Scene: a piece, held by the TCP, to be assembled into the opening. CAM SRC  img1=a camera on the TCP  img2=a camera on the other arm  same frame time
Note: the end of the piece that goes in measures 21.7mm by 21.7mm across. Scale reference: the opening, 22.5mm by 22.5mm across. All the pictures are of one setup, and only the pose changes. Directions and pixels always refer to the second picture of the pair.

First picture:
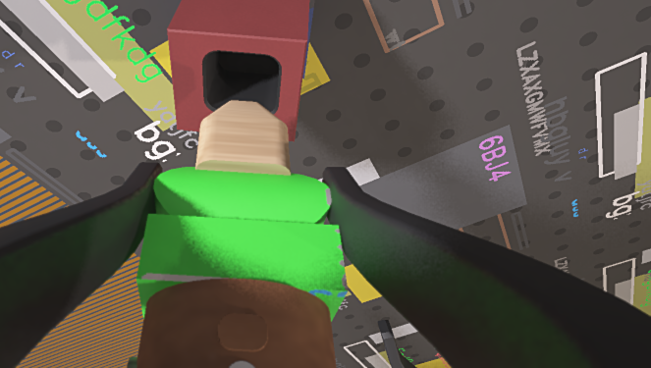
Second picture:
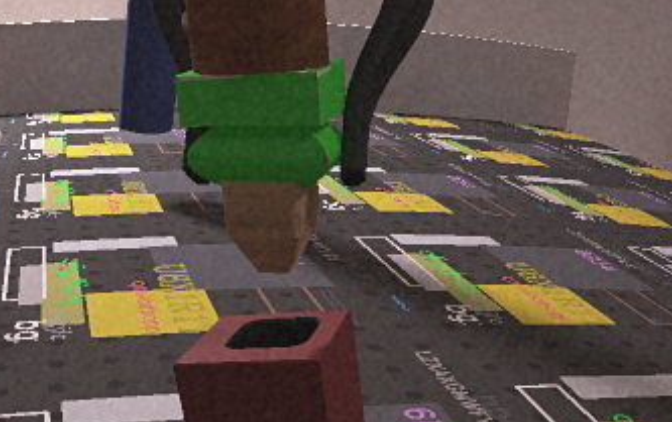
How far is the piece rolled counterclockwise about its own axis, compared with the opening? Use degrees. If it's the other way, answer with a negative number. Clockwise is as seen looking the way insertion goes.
-4
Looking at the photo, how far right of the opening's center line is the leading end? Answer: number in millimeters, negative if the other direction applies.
3.8
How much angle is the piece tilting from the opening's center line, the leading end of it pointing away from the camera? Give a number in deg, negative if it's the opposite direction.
6
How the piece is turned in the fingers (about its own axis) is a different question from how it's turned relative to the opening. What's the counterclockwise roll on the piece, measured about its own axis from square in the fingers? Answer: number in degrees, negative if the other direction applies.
-4
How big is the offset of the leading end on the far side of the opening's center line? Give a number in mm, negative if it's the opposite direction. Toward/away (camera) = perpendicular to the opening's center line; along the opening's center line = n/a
2.6
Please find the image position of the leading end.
(277, 267)

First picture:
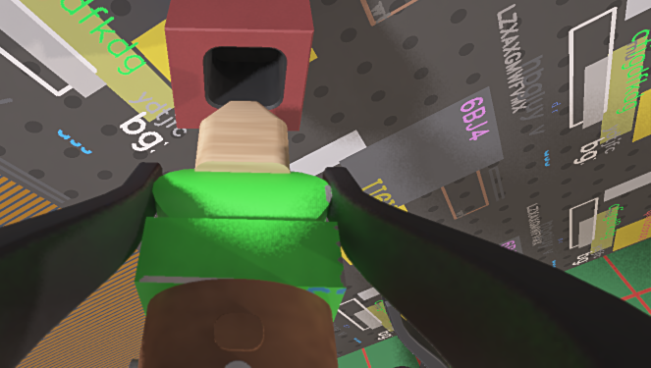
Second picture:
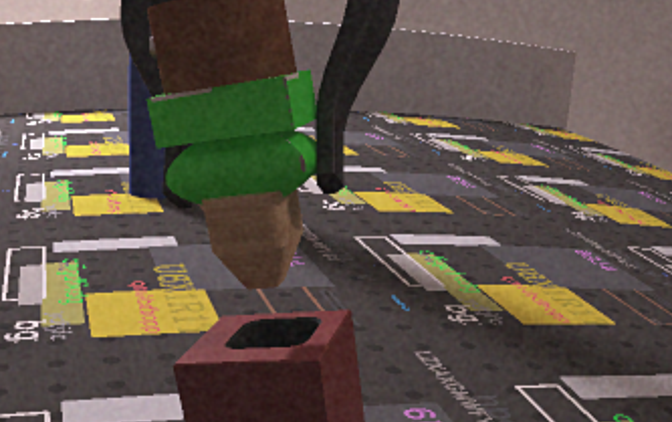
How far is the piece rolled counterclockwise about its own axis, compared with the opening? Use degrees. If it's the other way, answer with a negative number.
0
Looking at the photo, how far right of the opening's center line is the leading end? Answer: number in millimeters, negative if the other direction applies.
0.0
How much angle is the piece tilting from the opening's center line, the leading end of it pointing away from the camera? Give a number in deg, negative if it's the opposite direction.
0
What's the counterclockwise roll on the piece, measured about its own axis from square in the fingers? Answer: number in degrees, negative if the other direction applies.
0
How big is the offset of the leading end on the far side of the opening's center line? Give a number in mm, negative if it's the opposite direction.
0.0
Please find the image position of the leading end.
(265, 283)

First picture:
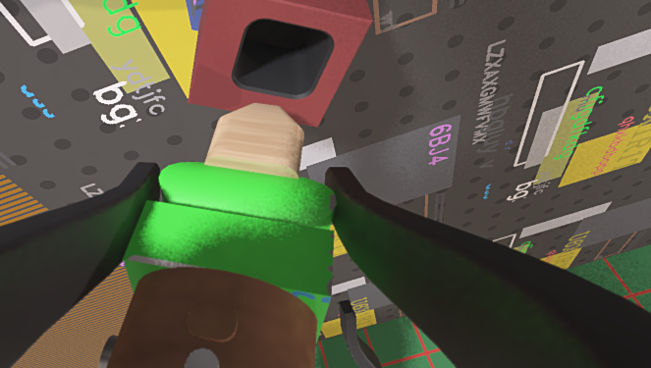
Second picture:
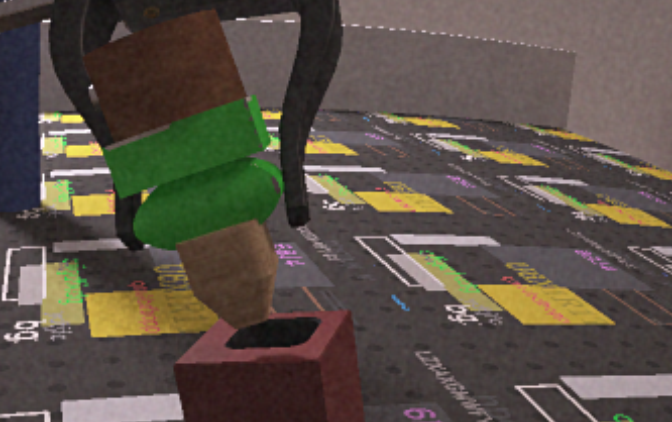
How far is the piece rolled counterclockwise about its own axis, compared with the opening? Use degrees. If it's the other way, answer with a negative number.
13
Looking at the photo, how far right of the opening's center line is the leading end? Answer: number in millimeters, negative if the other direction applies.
-5.3
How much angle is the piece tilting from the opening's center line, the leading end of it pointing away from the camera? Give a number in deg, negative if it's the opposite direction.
-3
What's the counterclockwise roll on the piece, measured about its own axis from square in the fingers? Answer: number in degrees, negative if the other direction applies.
0
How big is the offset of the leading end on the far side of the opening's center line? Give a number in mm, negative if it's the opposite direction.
-12.2
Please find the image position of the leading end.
(252, 320)

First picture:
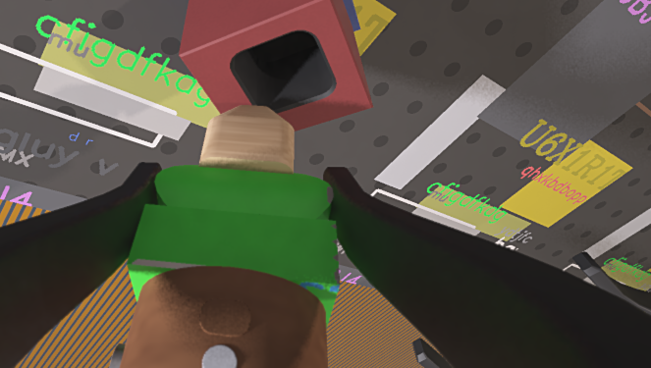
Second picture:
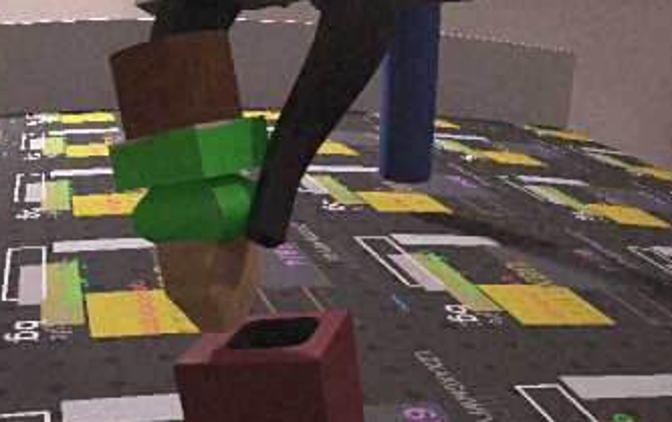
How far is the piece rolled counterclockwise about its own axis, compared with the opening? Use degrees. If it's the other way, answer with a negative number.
-27
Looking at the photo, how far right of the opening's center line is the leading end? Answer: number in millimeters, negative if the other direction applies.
-14.0
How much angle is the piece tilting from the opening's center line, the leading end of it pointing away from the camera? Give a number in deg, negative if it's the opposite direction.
-6
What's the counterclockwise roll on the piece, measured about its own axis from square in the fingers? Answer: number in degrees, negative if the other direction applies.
0
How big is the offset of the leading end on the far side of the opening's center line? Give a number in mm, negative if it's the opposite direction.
-2.2
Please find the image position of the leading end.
(222, 328)

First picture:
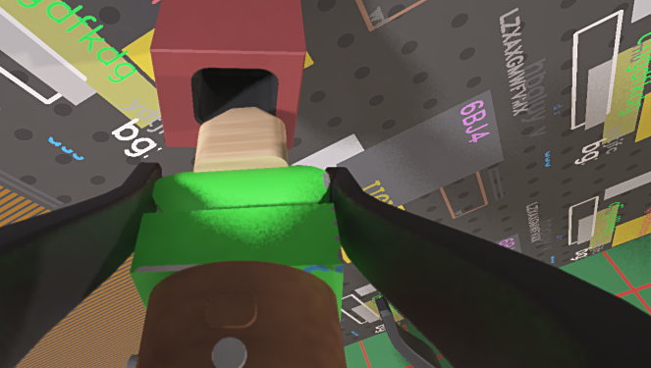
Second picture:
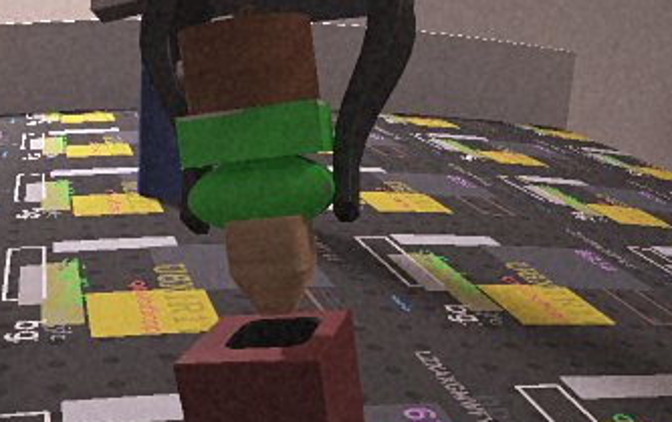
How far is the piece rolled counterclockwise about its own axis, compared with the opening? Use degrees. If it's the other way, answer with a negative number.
7
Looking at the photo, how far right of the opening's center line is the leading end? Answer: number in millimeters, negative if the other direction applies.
2.4
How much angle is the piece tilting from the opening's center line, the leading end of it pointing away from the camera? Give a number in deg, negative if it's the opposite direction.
-8
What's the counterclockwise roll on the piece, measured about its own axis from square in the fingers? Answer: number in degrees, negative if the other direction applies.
7
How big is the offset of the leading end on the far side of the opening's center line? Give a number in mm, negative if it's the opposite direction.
-2.6
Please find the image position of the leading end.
(279, 312)
